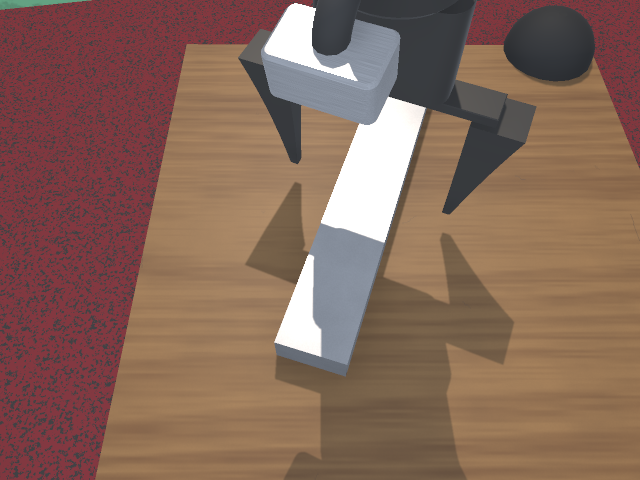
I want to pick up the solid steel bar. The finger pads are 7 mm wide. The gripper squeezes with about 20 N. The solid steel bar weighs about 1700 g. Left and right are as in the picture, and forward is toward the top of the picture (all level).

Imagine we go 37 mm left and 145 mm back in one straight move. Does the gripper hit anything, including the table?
No.
